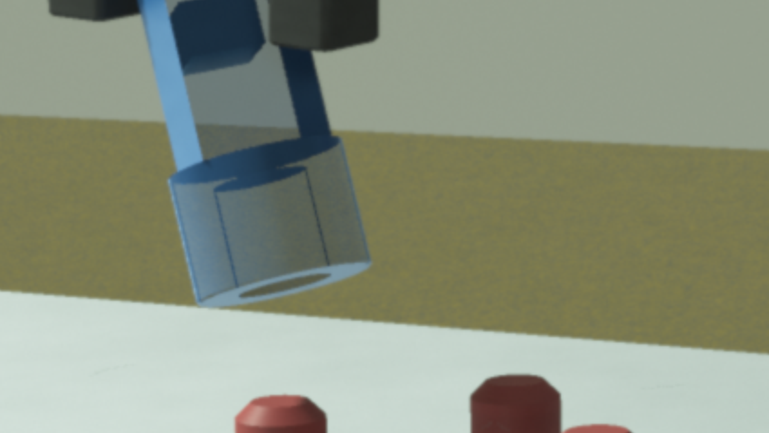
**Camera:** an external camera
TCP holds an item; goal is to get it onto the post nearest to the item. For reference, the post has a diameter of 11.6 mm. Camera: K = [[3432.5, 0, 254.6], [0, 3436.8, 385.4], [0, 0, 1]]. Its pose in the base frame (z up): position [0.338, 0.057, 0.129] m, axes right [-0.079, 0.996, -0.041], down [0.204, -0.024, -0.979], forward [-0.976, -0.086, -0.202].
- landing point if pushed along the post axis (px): (289, 401)
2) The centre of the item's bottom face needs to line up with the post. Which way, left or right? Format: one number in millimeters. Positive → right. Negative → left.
-1.2
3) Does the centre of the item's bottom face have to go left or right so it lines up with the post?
left
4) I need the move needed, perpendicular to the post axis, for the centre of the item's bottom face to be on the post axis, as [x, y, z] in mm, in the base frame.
[-0.8, -1.3, 0.0]
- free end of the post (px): (279, 400)
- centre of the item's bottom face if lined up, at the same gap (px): (275, 284)
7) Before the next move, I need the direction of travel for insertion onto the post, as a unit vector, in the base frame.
[0.00, 0.00, -1.00]
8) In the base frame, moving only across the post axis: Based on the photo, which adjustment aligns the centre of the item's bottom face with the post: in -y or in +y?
-y
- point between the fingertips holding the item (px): (210, 27)
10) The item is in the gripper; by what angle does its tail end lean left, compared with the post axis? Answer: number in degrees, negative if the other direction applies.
11
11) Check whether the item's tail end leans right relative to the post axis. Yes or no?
no
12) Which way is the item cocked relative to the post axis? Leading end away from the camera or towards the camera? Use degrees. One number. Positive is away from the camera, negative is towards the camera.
-17
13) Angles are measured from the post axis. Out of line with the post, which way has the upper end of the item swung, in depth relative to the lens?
Away from the lens
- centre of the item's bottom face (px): (285, 285)
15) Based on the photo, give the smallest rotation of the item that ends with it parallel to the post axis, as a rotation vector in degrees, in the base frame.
[-12, 15, 0]
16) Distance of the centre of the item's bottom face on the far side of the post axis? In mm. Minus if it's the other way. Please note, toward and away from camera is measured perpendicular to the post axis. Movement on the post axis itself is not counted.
-0.9
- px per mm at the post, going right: 8.0
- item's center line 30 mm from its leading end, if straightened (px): (275, 42)
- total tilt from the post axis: 20 degrees
